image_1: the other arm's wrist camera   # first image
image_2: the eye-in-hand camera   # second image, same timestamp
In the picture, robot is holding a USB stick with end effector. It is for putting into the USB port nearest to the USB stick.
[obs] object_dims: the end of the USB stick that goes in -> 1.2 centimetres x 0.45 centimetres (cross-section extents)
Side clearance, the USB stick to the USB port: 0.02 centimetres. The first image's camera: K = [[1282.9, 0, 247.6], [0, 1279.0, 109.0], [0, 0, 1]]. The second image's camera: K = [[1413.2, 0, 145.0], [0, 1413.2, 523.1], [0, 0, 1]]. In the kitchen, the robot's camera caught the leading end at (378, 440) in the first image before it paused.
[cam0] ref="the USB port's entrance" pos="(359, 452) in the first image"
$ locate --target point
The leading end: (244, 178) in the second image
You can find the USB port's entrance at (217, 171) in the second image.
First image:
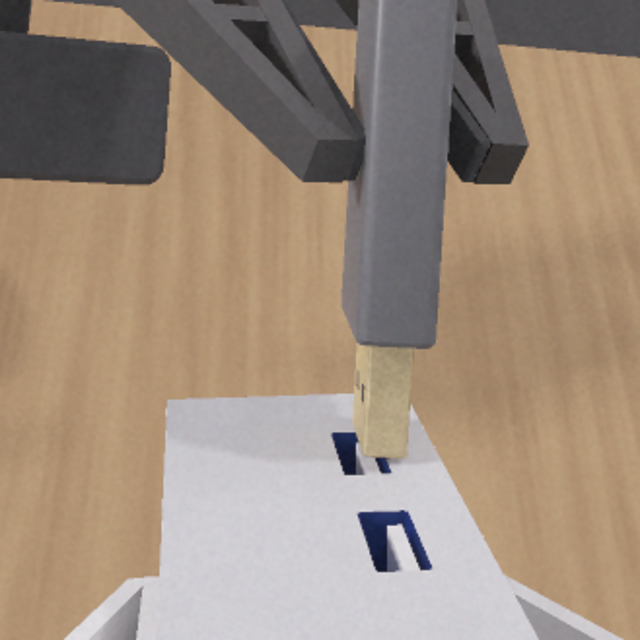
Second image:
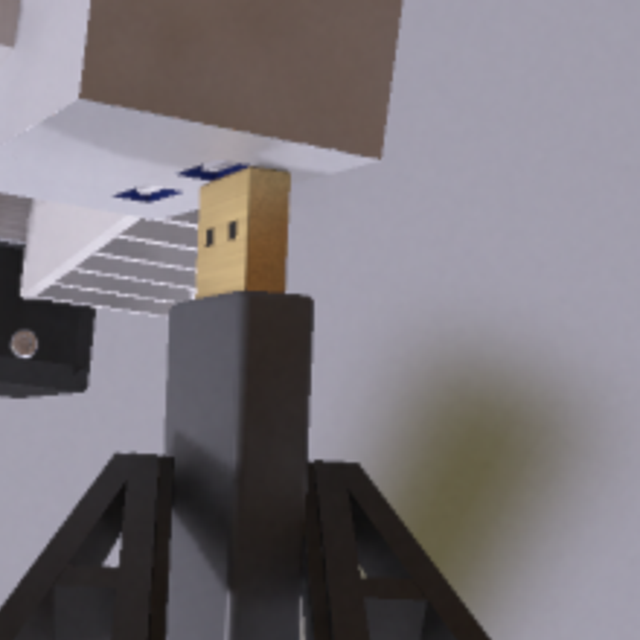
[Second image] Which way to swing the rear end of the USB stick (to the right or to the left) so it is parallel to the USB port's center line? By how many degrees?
5 degrees left
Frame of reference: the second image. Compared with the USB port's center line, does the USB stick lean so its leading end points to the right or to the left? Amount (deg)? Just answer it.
5 degrees left
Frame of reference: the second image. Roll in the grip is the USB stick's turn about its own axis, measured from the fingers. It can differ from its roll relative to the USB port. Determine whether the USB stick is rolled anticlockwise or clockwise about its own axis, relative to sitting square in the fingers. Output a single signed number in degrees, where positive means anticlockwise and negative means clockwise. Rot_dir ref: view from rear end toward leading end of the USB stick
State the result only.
-23
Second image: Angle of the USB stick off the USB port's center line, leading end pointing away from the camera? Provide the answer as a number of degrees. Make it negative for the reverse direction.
1
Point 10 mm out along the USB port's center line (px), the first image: (359, 358)
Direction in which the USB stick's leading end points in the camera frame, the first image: [-0.06, 1.00, 0.04]
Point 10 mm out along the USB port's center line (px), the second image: (204, 271)
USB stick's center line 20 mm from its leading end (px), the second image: (235, 380)
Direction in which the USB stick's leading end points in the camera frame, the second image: [0.04, -1.00, -0.06]
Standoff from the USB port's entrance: 1 mm
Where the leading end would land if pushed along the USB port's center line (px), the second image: (244, 173)
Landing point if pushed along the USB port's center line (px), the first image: (378, 445)
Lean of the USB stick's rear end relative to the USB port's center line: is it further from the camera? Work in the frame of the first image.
Yes
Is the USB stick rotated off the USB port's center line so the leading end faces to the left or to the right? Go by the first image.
Left
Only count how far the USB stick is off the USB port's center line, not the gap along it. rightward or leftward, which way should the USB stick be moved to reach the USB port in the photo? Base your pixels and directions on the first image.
leftward
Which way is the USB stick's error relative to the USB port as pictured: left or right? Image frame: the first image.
Right
